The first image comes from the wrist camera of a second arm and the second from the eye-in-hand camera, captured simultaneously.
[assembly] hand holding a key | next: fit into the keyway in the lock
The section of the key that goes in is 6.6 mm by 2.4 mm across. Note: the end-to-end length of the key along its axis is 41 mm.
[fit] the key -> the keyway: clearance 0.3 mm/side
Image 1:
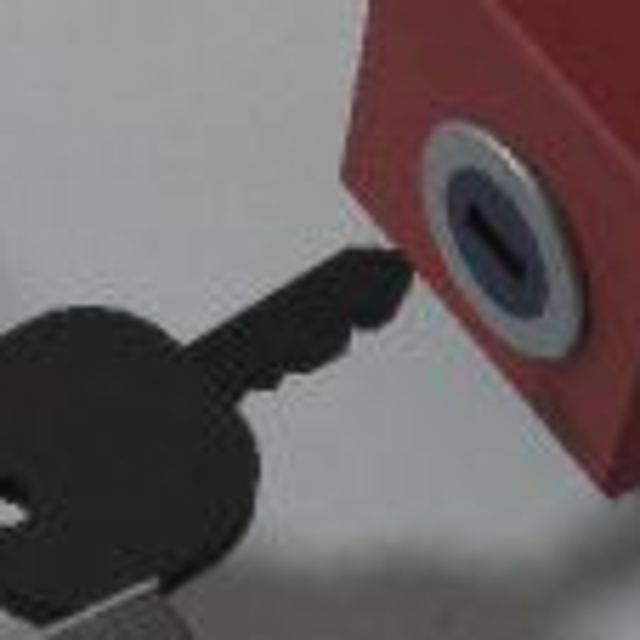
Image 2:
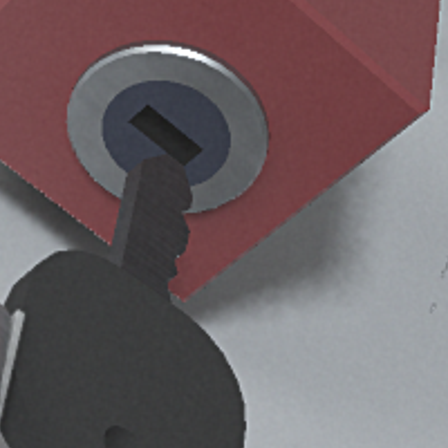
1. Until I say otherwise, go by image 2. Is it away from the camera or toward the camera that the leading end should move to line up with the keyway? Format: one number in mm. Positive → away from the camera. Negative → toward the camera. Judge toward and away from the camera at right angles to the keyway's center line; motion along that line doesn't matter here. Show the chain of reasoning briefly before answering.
Image 2: leading end at [167, 167], keyway at [166, 135]
Image 1: leading end at [405, 267], keyway at [496, 244]
Let g be the gap along the axis, d the offset away from image 2's camera, and s the offset to the right in image 2
s ≈ 0.9 mm
In image 2 it looks 2.8 mm out along the axis: 0.59 g + 0.81 d = 2.8
In image 1 it looks 6.6 mm out along the axis: 0.9 g + 0.25 d - 0.35 s = 6.6
Solving: g = 8.4 mm, d = -2.7 mm
Final answer: 2.7
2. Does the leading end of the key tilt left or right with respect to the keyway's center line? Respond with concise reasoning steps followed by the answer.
Leading end at [167, 167]
30 mm back along its center line: [122, 397]
If it were straight, that would be at [105, 385]
The difference has a component of 19.4 px right
At about 12.51 px/mm, that's 19.4 / 12.51 = 1.6 mm
Its tail end leans asin(1.6 / 30) = 3° that way, so its leading end points left
Final answer: left
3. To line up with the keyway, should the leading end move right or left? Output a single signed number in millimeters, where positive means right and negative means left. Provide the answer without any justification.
-0.9
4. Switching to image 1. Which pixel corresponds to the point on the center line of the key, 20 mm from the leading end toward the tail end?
[190, 399]
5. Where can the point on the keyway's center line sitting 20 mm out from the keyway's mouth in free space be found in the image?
[276, 363]
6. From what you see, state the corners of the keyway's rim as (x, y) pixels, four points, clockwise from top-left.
[470, 198], [527, 266], [522, 289], [465, 222]
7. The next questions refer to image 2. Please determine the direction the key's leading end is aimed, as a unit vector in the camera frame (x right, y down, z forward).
[0.08, -0.67, 0.73]
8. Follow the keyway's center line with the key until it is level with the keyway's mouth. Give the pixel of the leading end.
[181, 115]
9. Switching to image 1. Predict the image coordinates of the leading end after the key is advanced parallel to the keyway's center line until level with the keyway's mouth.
[497, 217]
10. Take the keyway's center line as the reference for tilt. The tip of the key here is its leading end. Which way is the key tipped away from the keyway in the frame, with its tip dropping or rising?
rising
